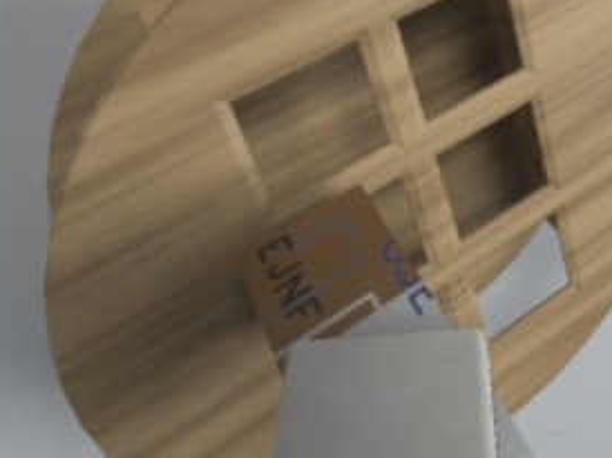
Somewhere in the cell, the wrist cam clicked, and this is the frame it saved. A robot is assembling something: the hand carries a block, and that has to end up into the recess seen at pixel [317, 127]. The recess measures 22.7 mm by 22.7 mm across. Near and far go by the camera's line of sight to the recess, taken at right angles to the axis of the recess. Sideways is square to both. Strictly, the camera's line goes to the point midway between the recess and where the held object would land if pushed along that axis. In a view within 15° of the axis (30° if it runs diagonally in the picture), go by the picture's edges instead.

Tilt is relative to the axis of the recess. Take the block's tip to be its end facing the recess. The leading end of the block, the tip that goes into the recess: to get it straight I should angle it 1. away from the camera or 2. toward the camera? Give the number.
1
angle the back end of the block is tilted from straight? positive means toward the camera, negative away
-8°
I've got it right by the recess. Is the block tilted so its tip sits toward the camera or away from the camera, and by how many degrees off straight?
Tip toward the camera, 8°
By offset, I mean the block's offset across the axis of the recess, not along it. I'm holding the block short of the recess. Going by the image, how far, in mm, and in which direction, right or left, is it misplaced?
10.5 mm, left
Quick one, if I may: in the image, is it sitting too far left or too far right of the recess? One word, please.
left
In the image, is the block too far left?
Yes
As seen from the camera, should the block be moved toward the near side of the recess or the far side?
near
